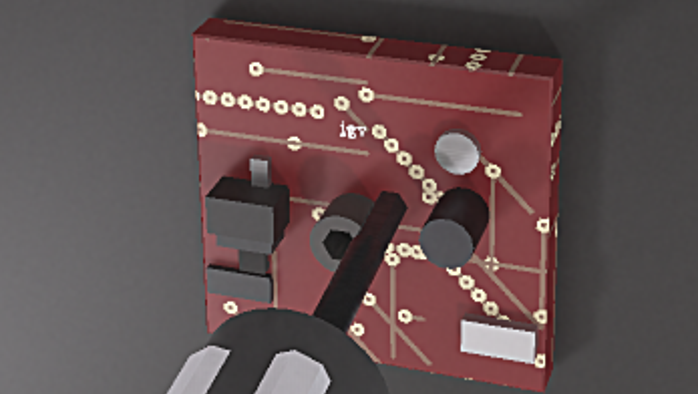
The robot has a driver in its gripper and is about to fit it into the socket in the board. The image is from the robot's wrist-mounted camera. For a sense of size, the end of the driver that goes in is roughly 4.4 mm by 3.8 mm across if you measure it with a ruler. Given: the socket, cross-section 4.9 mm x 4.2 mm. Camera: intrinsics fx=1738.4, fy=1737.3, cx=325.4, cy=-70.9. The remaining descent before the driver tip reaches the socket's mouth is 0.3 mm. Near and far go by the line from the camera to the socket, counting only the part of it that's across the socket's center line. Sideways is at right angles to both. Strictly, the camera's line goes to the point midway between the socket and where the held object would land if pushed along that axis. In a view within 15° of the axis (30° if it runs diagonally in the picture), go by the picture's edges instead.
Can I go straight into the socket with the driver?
No. Swing the driver's rear end 3 deg to the left and 4 deg toward the viewer, pivoting on its tip. Move the driver 2.5 mm to the left and 9.6 mm away from the viewer. Then push it straight in.
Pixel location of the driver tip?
[391, 203]
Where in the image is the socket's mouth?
[340, 245]
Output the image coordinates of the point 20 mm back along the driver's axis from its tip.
[341, 300]
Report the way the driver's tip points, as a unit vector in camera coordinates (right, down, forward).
[0.31, -0.41, 0.86]
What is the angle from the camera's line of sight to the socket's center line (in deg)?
35
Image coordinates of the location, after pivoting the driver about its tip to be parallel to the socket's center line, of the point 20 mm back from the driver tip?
[339, 286]
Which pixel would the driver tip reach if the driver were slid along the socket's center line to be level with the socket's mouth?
[392, 202]
